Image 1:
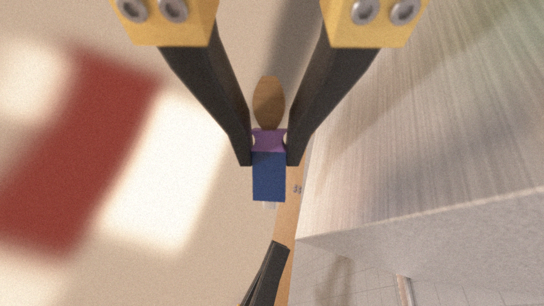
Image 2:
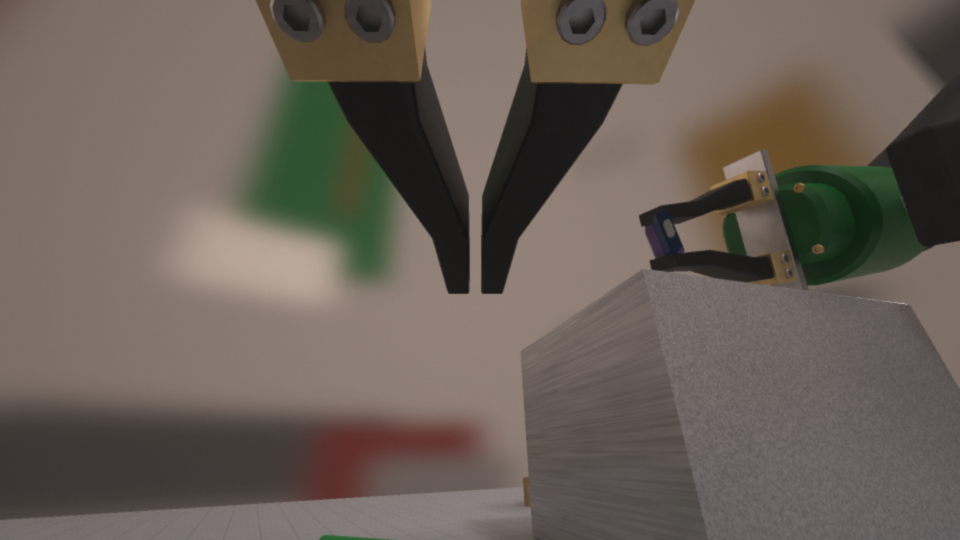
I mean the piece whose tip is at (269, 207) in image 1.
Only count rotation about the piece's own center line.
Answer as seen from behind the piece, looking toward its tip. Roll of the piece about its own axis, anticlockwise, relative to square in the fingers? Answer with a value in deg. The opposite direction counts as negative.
-8
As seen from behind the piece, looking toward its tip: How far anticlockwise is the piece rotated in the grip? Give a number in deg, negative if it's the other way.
-8
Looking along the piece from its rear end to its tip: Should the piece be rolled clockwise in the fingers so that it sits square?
No
